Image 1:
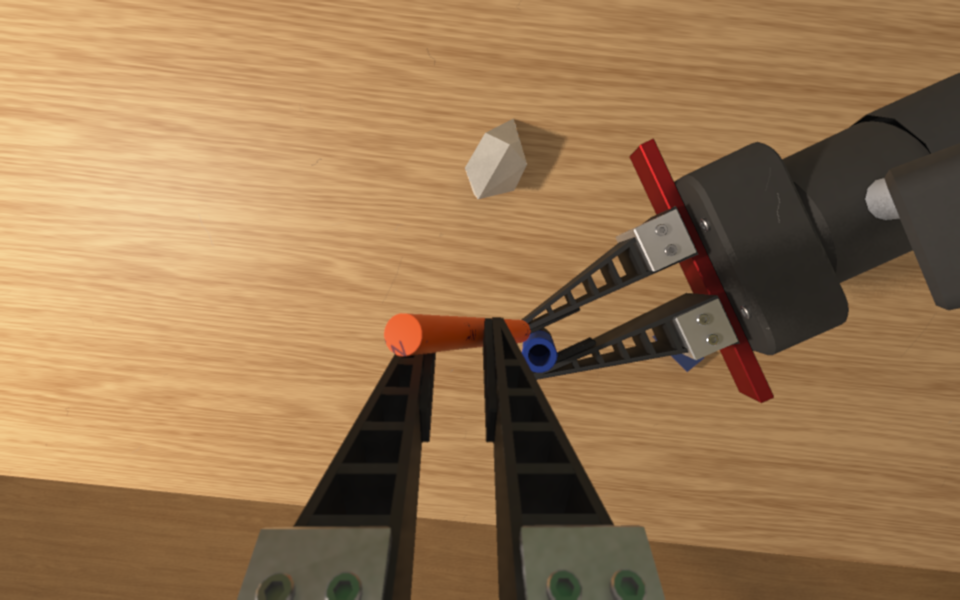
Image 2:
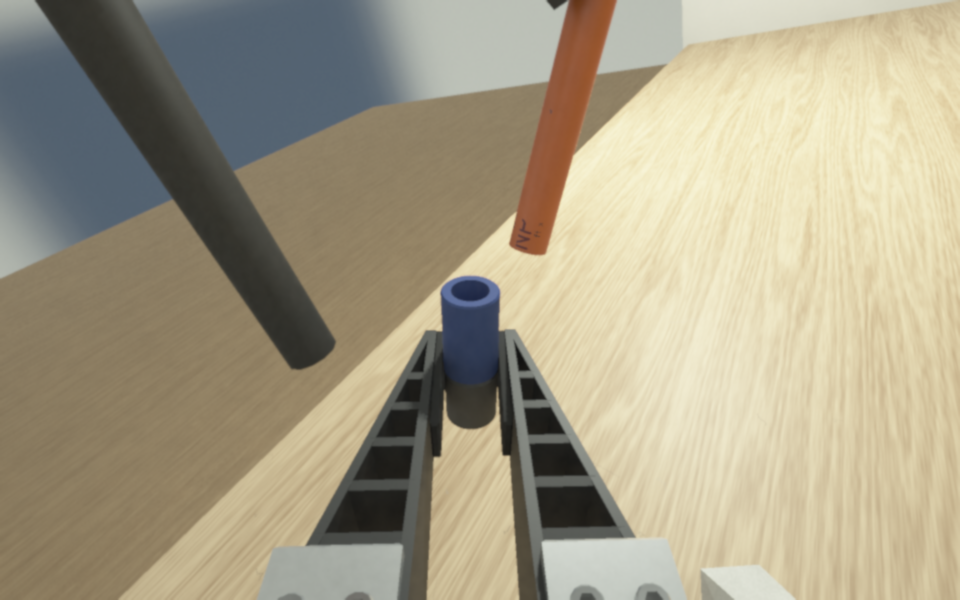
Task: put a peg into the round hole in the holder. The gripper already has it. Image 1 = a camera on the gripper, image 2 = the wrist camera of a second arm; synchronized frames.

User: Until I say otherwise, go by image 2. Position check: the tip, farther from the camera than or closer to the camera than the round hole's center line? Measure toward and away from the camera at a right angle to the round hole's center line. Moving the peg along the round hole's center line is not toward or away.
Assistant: farther

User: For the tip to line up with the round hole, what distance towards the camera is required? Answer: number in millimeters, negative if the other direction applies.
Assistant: 3.1

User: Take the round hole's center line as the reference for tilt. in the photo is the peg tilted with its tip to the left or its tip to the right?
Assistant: left

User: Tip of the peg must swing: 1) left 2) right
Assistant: 2

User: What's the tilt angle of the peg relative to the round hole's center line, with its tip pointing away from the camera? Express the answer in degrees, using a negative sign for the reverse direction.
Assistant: -11.4
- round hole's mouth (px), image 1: (539, 355)
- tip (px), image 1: (518, 331)
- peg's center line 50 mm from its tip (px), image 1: (463, 332)
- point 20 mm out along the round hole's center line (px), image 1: (540, 366)
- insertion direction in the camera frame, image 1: [0.09, -0.06, 0.99]
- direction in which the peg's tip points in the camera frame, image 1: [0.34, 0.05, 0.94]
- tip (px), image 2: (527, 248)
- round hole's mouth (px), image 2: (470, 290)
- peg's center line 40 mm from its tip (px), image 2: (584, 30)
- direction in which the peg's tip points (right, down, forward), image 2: [-0.21, 0.89, 0.39]
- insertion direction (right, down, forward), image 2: [-0.01, 0.82, 0.57]
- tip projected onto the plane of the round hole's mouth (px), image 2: (525, 283)
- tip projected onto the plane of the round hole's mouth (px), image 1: (519, 328)

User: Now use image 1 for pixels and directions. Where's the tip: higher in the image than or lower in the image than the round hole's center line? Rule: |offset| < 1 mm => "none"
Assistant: higher

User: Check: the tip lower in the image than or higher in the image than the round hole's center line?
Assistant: higher
